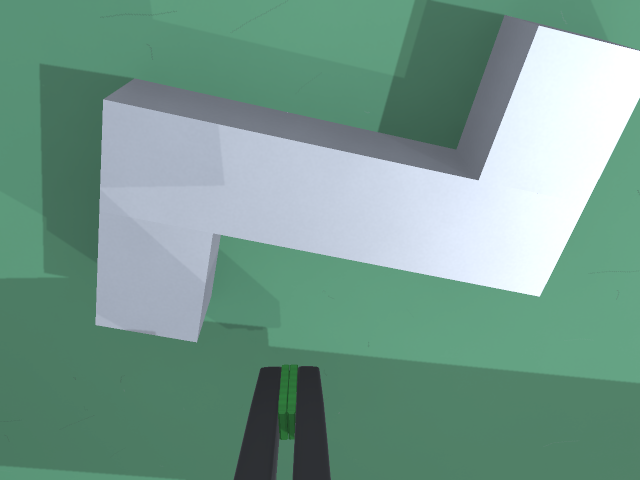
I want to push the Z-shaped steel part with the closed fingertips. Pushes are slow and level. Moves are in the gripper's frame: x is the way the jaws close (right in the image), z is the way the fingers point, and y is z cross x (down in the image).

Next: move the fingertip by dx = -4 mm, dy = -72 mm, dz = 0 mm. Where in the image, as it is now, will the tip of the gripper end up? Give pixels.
(262, 142)

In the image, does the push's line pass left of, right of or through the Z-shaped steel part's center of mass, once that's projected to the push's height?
Left of it

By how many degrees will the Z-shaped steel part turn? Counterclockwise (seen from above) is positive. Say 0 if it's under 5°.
-23

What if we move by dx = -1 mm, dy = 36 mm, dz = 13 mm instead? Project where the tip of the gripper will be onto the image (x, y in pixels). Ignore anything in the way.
(294, 429)

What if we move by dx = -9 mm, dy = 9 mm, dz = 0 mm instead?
(262, 399)
